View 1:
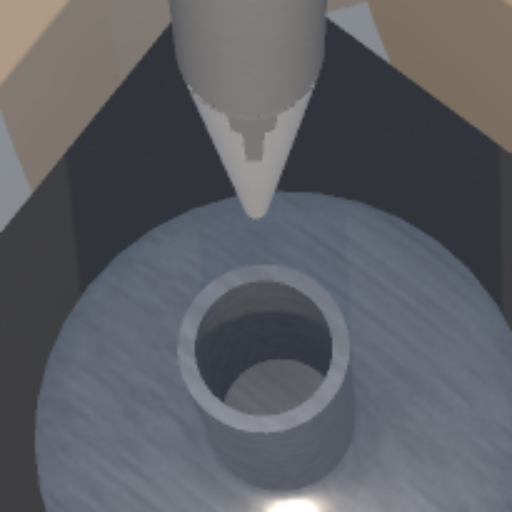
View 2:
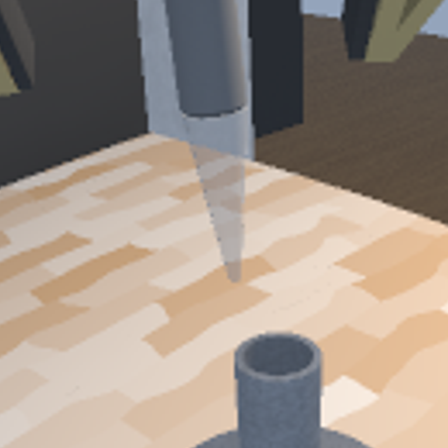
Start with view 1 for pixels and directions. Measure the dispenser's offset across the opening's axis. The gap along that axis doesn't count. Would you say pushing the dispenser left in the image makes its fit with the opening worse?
No

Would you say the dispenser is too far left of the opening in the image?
No

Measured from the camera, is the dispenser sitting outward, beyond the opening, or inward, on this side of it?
Outward

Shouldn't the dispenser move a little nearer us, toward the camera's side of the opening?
Yes

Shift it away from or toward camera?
Toward

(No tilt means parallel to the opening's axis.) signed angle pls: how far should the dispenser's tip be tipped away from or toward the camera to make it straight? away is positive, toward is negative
+2°

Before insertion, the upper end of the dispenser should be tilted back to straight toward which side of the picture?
Left

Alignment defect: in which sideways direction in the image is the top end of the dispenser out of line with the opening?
Right
